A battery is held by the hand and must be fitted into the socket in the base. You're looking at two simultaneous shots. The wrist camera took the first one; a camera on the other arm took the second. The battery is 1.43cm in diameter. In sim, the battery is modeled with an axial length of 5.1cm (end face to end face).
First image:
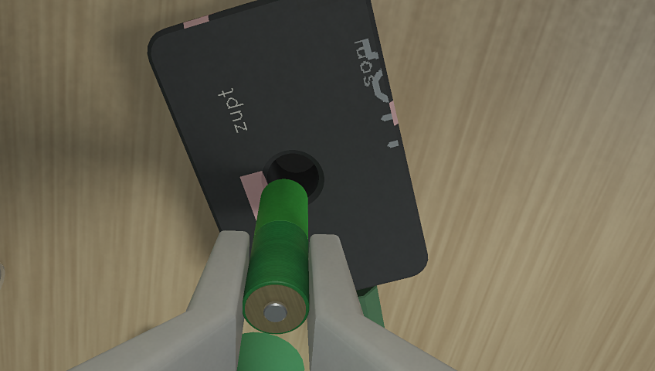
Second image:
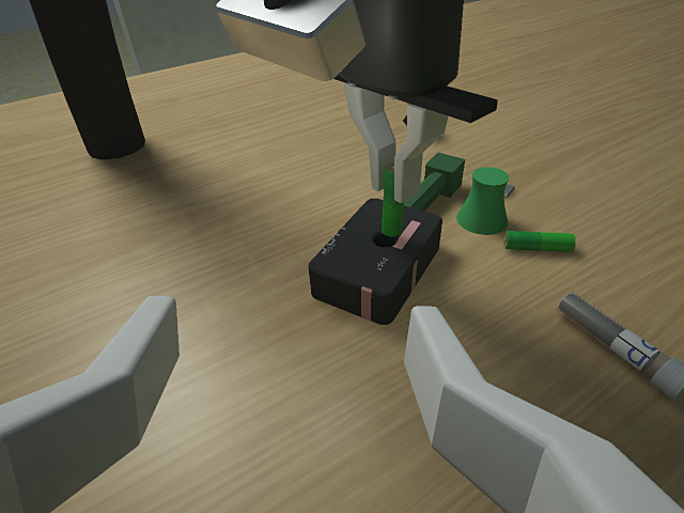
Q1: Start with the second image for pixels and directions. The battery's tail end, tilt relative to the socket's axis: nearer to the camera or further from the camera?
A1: Further
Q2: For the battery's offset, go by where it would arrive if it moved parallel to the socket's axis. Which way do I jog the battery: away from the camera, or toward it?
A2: toward
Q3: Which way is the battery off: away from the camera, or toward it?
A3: away
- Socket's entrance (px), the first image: [292, 179]
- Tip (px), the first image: [284, 199]
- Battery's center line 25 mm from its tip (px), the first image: [280, 244]
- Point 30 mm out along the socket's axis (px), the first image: [288, 224]
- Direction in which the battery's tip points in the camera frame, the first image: [-0.04, -0.44, 0.90]
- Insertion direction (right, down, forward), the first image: [-0.02, -0.39, 0.92]
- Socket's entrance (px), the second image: [385, 238]
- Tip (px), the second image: [391, 231]
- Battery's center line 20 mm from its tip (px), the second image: [393, 207]
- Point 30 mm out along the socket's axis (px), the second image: [386, 204]
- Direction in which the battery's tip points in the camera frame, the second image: [0.01, 0.79, 0.61]
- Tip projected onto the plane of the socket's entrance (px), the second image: [391, 237]
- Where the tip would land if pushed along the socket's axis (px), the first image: [285, 192]
